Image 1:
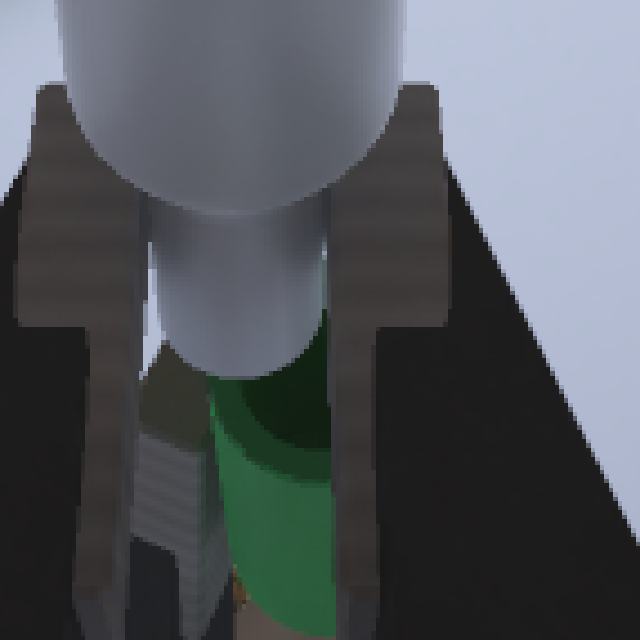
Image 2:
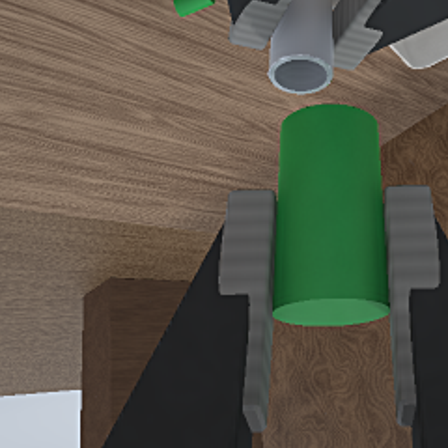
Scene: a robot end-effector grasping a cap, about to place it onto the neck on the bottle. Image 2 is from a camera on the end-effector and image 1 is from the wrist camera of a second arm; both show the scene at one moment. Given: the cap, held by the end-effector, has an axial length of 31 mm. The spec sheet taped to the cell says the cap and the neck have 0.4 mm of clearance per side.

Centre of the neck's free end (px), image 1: (240, 299)
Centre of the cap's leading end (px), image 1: (320, 362)
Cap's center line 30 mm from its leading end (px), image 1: (325, 518)
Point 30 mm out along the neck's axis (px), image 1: (245, 499)
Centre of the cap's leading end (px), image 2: (329, 127)
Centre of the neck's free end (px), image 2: (300, 75)
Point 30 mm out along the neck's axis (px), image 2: (295, 228)
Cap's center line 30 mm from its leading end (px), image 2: (331, 303)
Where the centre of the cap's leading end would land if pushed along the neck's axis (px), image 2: (329, 84)
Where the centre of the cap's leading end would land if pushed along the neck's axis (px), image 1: (322, 291)
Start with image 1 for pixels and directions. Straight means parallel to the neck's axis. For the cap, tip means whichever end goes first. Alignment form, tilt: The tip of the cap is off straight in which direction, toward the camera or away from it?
The tip is off straight by 4° toward the camera.
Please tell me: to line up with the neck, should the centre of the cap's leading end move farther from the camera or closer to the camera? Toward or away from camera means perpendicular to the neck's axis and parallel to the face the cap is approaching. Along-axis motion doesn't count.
Closer
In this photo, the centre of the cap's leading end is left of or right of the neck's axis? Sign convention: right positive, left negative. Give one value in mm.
6.1
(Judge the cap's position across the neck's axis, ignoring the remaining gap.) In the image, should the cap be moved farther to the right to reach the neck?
No
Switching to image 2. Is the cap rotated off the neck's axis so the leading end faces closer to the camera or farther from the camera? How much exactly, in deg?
Closer, 5°
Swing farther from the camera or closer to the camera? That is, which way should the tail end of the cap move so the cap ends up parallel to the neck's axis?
Closer
